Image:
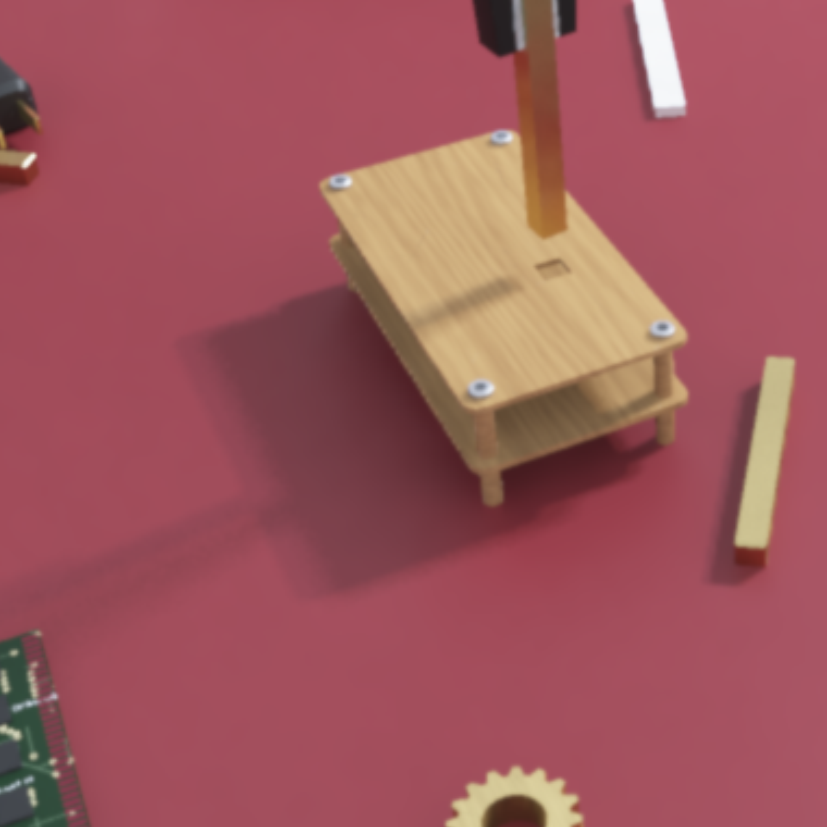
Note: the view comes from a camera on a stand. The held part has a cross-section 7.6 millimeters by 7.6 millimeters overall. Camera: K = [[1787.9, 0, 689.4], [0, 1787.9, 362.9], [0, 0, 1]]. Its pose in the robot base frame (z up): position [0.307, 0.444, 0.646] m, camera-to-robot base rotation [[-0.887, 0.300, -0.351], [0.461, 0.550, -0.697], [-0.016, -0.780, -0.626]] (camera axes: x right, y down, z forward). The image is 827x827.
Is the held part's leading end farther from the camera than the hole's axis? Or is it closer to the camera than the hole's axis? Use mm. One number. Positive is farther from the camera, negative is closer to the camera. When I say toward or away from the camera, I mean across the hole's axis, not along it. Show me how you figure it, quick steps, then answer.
Tip at (547, 229), hole at (552, 269)
Gap along the axis ≈ 11.4 mm
Pushed straight in, it lands at (550, 265)
Its miss has a component of 3.6 px farther from the camera
Scale that way ≈ 2.21 px/mm
Offset = 3.6 / 2.21 = 1.6 mm
Final answer: 1.6

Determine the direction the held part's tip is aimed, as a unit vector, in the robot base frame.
[0.00, -0.01, -1.00]

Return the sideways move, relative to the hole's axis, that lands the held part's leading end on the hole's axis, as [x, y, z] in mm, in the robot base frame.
[0.1, 1.7, 0.0]
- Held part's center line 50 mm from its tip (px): (534, 59)
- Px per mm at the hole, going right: 3.8
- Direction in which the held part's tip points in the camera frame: [0.01, 0.77, 0.63]
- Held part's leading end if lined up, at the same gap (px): (549, 233)
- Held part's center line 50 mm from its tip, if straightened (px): (534, 58)
